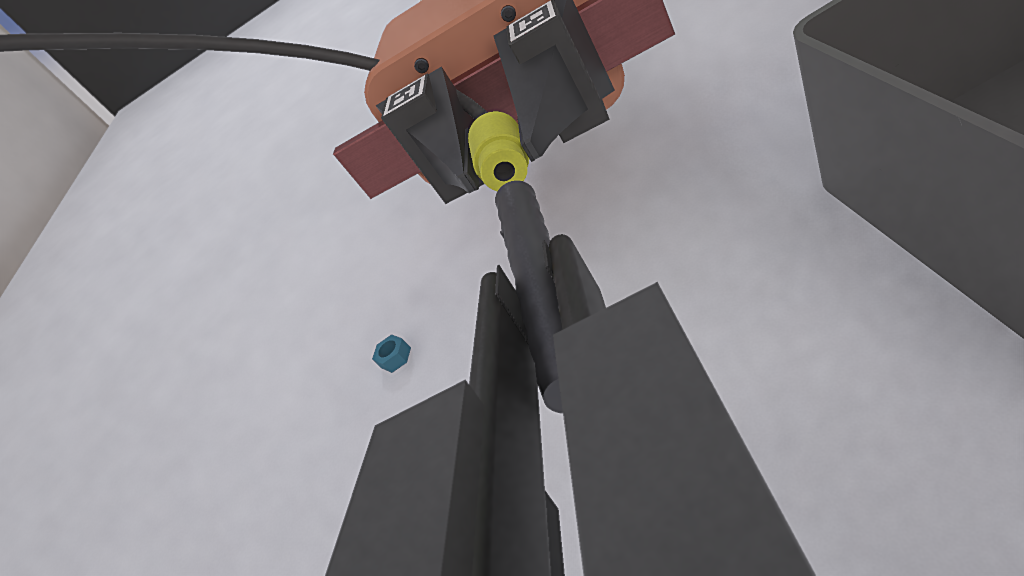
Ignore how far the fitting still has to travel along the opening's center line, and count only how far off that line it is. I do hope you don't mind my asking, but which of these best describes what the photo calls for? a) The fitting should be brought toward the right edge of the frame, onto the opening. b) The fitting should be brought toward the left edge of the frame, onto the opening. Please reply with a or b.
b
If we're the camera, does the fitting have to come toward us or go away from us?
away from us
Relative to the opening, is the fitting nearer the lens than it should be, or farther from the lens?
Nearer
